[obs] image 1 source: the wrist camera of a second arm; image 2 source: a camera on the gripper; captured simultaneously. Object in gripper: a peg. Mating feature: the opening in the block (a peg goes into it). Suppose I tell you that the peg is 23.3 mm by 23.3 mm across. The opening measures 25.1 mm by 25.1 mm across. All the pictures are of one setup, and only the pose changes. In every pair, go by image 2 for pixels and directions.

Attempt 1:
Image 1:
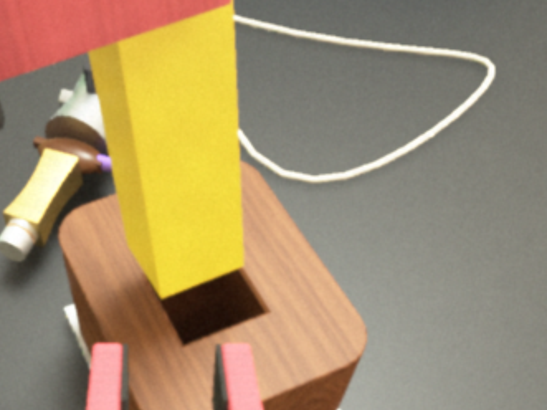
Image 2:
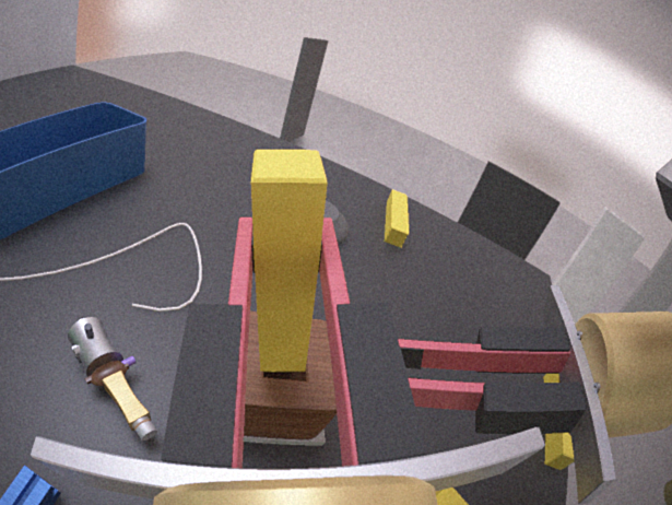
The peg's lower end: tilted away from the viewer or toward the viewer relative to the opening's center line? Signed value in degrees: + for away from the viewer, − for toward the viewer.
5
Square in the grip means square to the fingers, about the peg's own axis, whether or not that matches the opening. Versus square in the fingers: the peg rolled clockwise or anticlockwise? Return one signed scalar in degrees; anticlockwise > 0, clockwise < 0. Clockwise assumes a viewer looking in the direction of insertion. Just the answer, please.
0
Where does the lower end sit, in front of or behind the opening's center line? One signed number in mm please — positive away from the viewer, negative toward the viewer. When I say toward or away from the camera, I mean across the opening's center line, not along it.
-6
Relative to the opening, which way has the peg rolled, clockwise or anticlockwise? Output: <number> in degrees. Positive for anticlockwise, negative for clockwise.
0
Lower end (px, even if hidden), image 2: (282, 354)

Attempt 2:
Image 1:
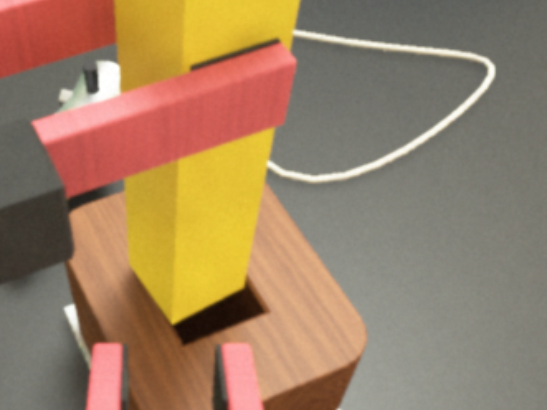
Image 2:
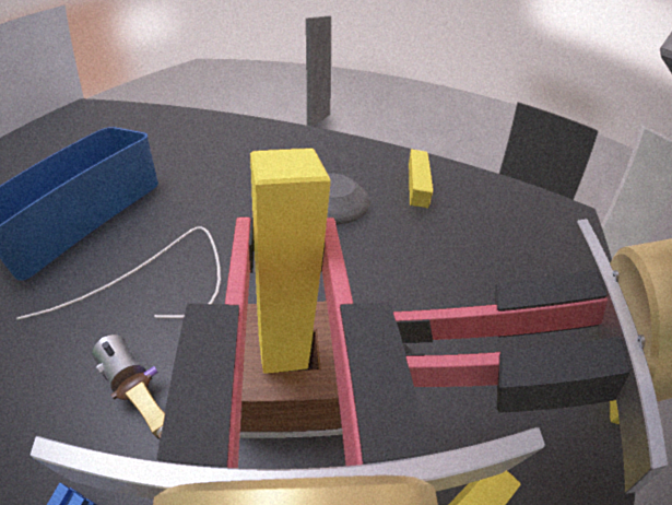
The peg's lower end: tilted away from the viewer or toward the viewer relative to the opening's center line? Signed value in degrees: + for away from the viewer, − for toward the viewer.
-1
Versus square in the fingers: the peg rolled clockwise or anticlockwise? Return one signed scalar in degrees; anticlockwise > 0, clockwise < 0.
7
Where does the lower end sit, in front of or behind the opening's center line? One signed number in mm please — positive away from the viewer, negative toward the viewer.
-3
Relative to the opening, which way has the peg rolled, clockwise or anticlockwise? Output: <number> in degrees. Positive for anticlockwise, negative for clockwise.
7
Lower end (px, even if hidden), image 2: (282, 354)

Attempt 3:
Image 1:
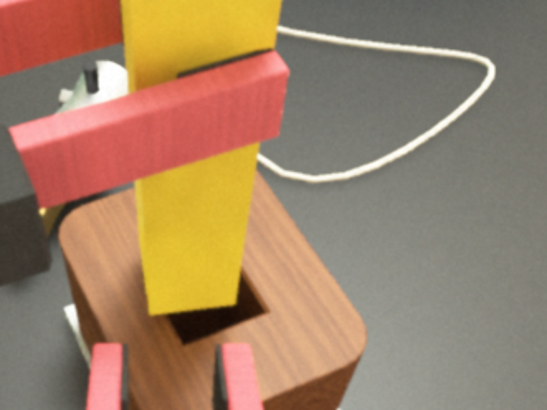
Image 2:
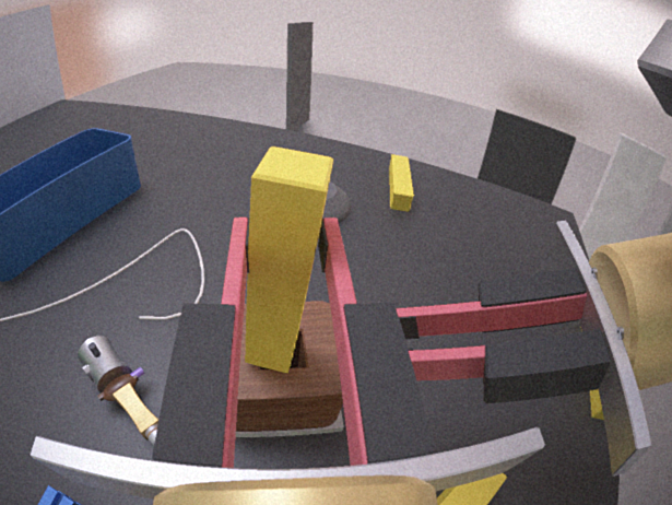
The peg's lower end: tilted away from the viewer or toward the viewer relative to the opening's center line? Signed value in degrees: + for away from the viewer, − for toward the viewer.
1
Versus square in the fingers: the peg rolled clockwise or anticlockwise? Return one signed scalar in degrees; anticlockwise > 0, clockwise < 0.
-14
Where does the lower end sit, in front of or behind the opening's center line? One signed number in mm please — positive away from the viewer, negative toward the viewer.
-4
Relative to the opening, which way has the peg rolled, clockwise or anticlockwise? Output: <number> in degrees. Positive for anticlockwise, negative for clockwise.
-17
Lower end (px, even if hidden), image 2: (271, 351)

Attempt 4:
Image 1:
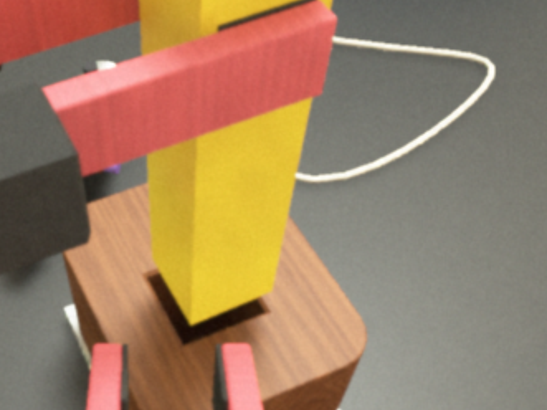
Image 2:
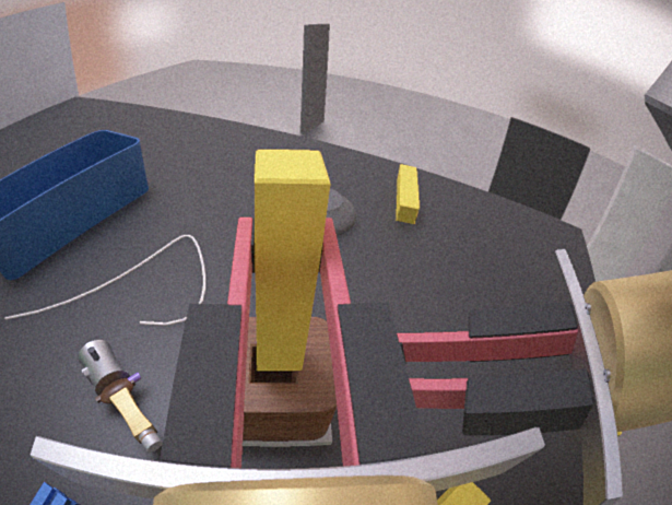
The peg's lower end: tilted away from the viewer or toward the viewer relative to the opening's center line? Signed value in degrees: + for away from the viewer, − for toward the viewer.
0
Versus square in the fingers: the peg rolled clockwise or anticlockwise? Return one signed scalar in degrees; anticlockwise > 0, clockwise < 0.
1
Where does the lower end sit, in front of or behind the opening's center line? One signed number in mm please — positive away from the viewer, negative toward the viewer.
0
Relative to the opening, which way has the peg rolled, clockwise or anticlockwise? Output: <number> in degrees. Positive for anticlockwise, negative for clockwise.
1
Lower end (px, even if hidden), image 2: (278, 353)
